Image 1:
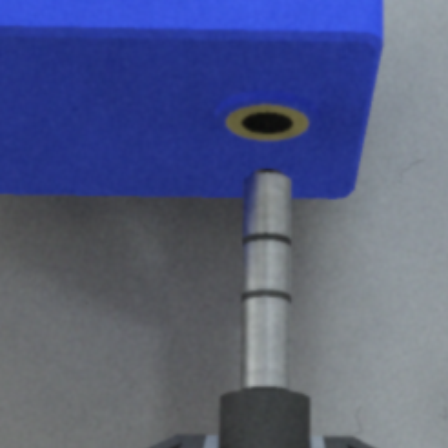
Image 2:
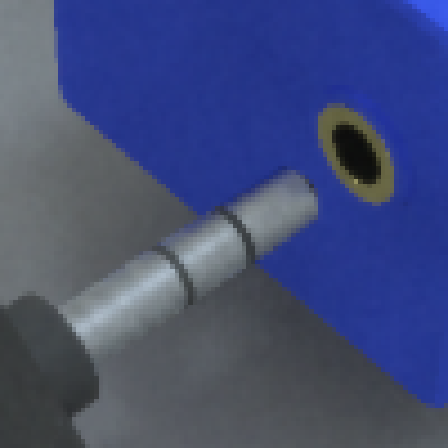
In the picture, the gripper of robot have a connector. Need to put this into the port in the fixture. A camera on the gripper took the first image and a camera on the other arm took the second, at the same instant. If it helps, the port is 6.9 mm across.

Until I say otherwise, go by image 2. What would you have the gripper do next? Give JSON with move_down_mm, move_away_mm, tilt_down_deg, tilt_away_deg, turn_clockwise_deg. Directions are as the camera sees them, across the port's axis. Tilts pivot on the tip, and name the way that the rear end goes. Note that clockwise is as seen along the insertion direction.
{"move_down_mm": -0.2, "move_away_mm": -0.1, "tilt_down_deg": 0, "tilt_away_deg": 0, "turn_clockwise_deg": 0}
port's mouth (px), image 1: (267, 123)
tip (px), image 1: (267, 175)
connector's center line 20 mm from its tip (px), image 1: (265, 322)
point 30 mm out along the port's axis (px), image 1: (264, 343)
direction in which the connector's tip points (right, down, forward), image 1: [0.01, -0.99, 0.15]
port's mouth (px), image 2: (356, 153)
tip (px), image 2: (303, 190)
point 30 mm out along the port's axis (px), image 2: (118, 307)
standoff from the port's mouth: 7.2 mm
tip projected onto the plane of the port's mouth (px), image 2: (356, 156)
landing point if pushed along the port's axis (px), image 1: (268, 123)
